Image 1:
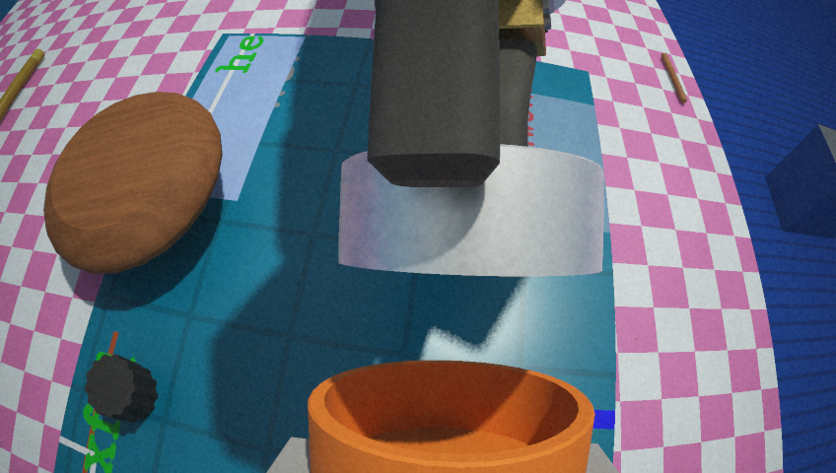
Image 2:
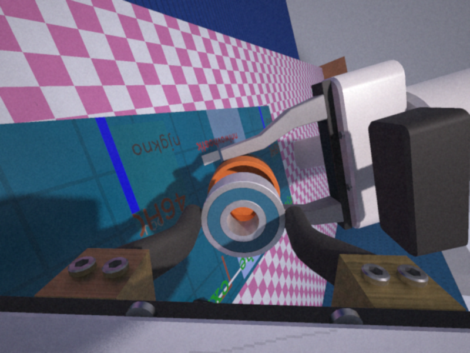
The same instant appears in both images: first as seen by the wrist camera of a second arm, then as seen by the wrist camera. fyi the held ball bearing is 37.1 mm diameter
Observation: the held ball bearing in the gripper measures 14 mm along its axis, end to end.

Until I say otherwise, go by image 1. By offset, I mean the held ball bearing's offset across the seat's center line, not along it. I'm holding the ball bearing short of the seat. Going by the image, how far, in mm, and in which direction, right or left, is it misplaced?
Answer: 1.8 mm, right

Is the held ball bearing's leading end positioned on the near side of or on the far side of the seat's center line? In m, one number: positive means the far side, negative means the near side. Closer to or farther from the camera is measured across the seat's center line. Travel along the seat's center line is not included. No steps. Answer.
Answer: -0.0002

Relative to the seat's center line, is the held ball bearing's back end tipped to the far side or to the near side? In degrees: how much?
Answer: 0 degrees
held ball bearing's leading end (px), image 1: [470, 265]
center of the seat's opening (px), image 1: [451, 396]
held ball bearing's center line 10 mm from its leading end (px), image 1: [472, 194]
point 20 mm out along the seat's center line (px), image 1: [457, 263]
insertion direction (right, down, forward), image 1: [-0.03, 1.00, 0.00]
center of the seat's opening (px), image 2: [243, 196]
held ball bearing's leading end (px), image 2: [243, 208]
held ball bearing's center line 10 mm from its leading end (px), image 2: [243, 217]
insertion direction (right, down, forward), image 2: [0.04, -0.29, 0.96]
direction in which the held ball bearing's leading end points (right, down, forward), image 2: [0.04, -0.29, 0.96]
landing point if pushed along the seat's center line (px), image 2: [243, 193]
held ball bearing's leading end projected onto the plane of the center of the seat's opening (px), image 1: [463, 397]

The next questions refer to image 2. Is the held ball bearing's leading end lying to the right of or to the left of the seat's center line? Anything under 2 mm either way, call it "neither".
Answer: neither

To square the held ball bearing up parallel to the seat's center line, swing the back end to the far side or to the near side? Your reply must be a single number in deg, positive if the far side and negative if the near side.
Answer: 0
